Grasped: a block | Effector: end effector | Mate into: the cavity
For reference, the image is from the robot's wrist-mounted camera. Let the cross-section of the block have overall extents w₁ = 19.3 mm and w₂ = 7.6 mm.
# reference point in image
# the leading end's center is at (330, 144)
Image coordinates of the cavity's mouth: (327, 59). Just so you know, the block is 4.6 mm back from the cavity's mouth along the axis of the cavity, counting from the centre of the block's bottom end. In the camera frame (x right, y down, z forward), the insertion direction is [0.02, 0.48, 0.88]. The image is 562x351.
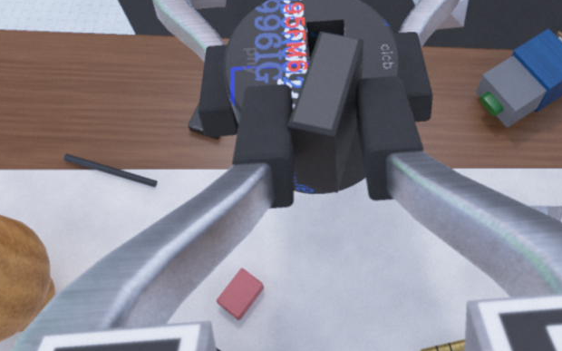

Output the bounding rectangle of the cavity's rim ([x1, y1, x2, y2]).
[305, 19, 351, 102]

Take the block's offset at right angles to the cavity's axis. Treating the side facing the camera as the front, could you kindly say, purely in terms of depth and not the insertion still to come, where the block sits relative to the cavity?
In front of it

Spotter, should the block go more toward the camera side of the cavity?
No

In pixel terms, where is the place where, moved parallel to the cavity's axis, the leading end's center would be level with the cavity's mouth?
(331, 154)

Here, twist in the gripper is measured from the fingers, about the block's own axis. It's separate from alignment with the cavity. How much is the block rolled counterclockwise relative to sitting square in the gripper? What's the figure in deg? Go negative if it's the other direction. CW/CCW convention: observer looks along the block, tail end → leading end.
-18

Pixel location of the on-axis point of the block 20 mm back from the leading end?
(327, 85)

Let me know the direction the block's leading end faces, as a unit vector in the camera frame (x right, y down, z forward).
[0.03, 0.56, 0.83]

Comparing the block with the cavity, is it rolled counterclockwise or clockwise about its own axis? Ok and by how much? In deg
clockwise, 18°

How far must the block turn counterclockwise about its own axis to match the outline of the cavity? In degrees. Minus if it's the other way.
18

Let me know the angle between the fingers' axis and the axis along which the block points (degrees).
61°

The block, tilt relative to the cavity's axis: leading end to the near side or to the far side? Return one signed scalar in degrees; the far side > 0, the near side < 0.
-5

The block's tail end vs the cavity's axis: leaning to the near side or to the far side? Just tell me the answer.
far side

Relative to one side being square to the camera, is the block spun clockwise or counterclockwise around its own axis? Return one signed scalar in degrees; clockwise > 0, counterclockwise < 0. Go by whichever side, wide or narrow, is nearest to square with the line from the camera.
18
